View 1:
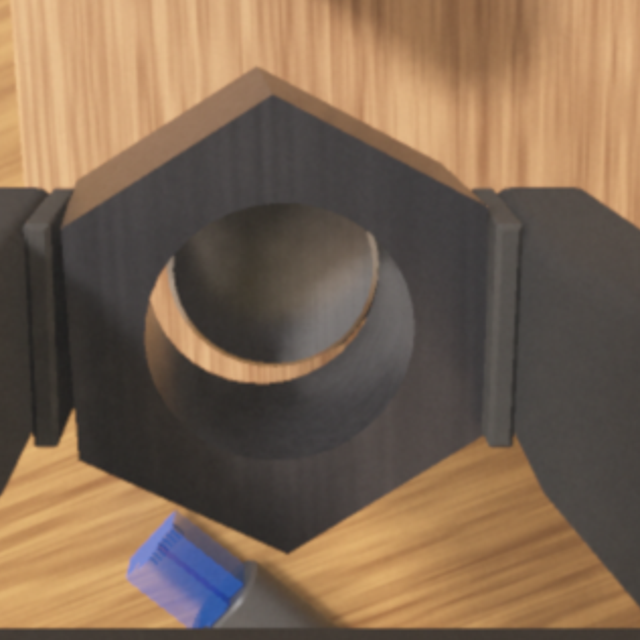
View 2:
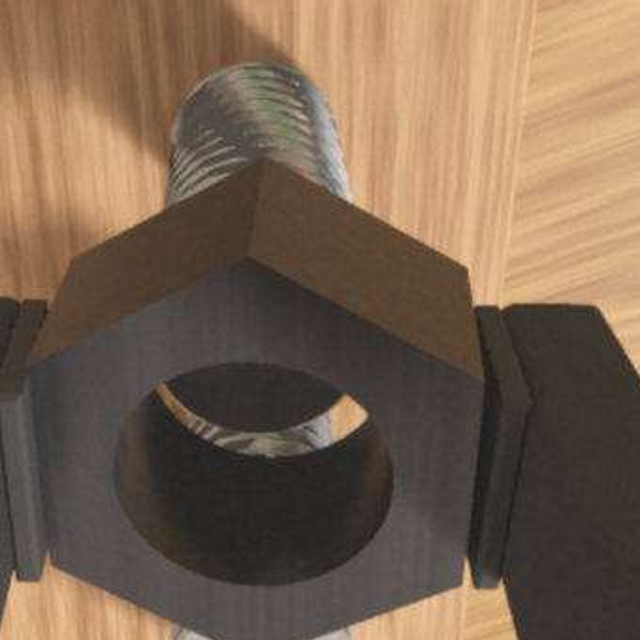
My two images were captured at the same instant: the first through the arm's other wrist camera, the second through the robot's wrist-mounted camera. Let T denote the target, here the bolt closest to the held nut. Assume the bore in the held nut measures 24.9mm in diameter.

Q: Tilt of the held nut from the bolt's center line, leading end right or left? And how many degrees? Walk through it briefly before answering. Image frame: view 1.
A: Leading end at [263, 273]
20 mm back along its center line: [280, 333]
If it were straight, that would be at [262, 331]
The difference has a component of 18.1 px right
At about 10.86 px/mm, that's 18.1 / 10.86 = 1.7 mm
Its back end leans asin(1.7 / 20) = 5° that way, so its leading end points left
=> 5° left

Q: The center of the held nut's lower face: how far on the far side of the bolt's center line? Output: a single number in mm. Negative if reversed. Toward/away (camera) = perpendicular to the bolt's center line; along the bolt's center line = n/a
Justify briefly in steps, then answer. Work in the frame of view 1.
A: View 1: leading end at [263, 273], bolt at [272, 268]
View 2: leading end at [267, 358], bolt at [258, 348]
Let g be the gap along the axis, d the offset away from view 1's camera, and s the offset to the right in view 1
s ≈ -0.9 mm
In view 1 it looks 0.5 mm out along the axis: 0.26 g + 0.97 d + 0.01 s = 0.5
In view 2 it looks 1.0 mm out along the axis: 0.54 g - 0.84 d - 0.04 s = 1.0
Solving: g = 1.8 mm, d = 0.0 mm
=> 0.0

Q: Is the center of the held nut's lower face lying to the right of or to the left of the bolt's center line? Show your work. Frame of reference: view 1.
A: Leading end at [263, 273], bolt at [272, 268]
Gap along the axis ≈ 1.9 mm
Pushed straight on, it lands at [263, 268]
Its miss has a component of 8.7 px left
Scale that way ≈ 9.22 px/mm
Offset = 8.7 / 9.22 = 0.9 mm
=> left

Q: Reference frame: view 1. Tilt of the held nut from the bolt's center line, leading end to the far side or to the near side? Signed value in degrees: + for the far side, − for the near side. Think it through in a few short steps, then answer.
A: Leading end at [263, 273]
20 mm back along its center line: [280, 333]
If it were straight, that would be at [262, 331]
The difference has a component of 2.3 px to the far side
At about 10.4 px/mm, that's 2.3 / 10.4 = 0.2 mm
Its back end leans asin(0.2 / 20) = 1° that way, so its leading end points to the near side
=> -1
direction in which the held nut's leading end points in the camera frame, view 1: [-0.08, -0.24, 0.97]
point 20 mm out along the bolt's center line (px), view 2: [259, 468]
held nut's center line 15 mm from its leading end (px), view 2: [256, 445]
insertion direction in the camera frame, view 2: [0.02, -0.56, 0.83]
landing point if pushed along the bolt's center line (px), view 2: [267, 348]
